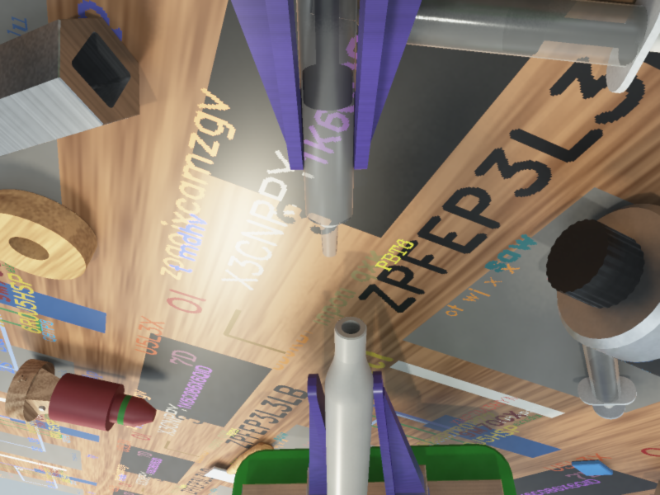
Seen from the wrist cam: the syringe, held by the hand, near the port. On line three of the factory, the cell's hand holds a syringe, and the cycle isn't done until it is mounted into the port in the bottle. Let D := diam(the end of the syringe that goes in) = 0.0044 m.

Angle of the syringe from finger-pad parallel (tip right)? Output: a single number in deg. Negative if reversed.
0
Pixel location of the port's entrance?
(350, 327)
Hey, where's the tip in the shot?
(329, 252)
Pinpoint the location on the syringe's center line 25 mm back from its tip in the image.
(328, 164)
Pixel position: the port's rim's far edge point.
(350, 320)
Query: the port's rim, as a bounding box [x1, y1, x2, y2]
[341, 320, 360, 334]
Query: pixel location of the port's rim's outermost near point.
(350, 334)
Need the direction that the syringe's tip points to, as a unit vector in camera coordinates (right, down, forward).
[0.01, 0.79, 0.61]
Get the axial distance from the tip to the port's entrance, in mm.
26.4
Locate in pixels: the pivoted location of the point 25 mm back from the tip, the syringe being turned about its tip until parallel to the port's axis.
(328, 164)
